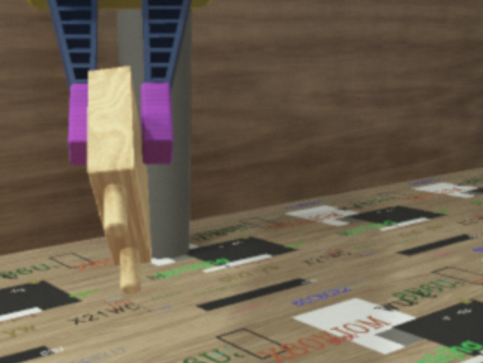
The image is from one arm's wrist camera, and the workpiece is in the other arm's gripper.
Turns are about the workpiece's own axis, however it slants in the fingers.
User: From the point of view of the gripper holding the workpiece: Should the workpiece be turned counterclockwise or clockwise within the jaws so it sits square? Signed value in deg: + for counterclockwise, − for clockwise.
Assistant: 8
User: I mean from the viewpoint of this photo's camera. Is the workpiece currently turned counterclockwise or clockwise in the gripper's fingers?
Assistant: Counterclockwise
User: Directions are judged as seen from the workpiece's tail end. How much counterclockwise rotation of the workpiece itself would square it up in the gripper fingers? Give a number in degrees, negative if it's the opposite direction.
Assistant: 8
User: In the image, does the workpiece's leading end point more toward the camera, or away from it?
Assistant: Toward
